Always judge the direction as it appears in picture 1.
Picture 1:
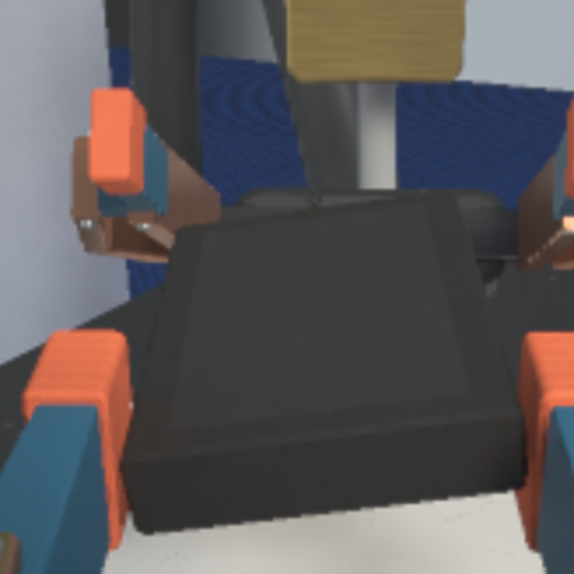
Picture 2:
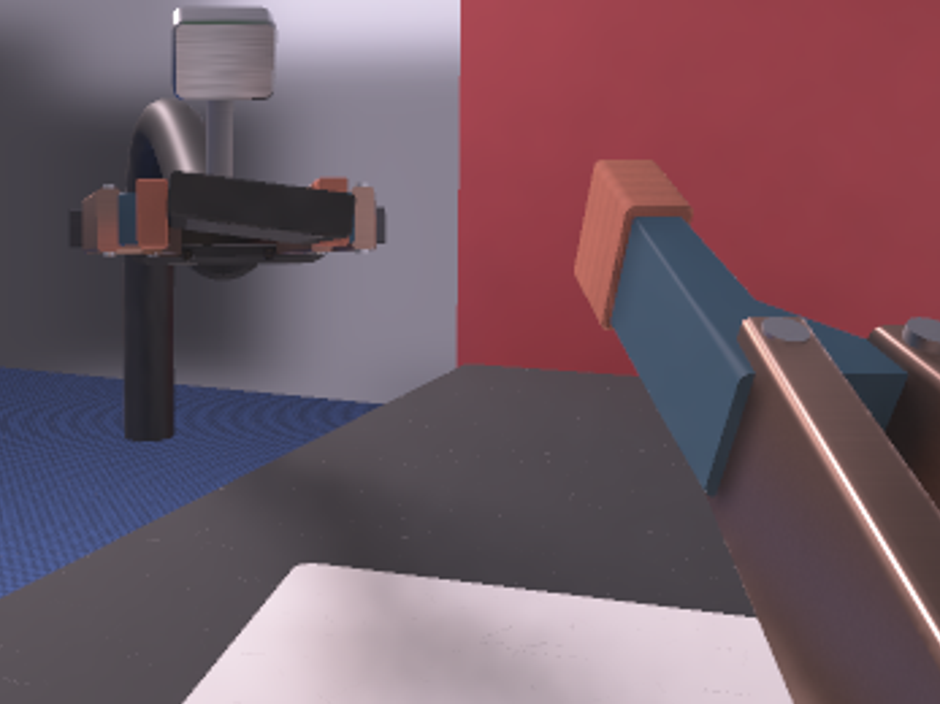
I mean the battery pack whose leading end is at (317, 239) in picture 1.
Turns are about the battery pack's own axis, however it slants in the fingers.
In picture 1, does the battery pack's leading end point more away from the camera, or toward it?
Away

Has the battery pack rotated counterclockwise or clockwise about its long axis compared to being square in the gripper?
Counterclockwise

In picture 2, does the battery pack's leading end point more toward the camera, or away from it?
Toward

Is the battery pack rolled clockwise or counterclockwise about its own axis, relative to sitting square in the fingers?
Counterclockwise
